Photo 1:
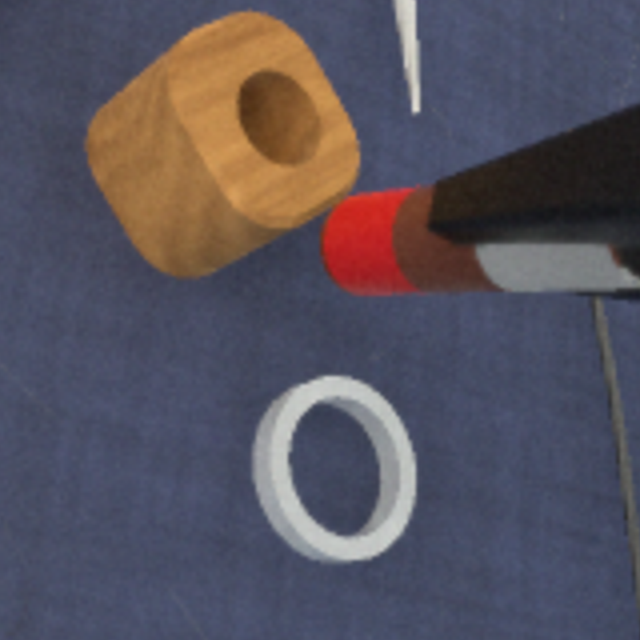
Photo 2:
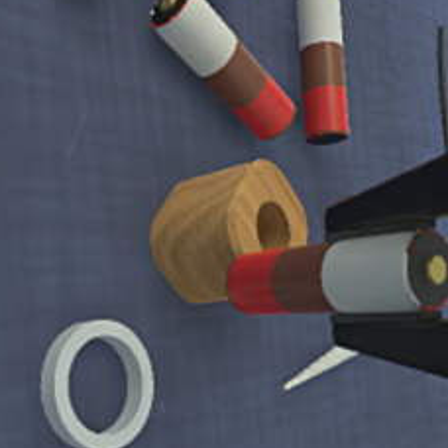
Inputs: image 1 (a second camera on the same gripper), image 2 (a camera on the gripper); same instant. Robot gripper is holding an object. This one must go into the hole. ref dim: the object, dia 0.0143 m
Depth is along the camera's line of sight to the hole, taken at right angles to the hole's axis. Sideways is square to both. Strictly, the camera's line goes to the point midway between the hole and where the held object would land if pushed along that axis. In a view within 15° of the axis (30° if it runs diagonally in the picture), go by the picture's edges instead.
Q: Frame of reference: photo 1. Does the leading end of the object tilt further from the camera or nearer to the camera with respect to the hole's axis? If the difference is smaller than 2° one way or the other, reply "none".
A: Further
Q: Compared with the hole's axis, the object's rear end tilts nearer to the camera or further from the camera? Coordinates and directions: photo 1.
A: Nearer
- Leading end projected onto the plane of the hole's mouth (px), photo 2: (238, 285)
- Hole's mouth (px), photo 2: (273, 230)
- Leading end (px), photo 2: (249, 284)
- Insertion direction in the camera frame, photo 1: [-0.57, 0.25, 0.78]
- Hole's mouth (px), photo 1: (280, 118)
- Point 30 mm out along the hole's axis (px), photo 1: (418, 25)
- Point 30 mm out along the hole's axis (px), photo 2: (384, 208)
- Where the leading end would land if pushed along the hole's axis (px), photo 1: (344, 252)
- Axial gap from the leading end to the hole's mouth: 3.1 mm
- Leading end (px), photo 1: (358, 245)
